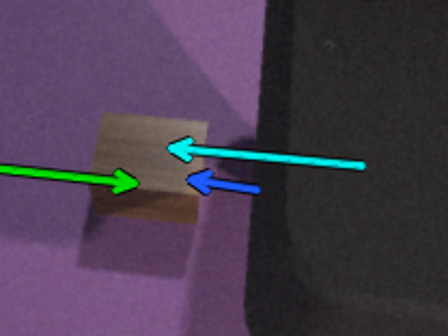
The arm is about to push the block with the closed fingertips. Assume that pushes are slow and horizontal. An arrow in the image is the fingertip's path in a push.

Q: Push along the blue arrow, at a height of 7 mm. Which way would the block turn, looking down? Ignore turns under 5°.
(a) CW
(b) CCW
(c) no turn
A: c
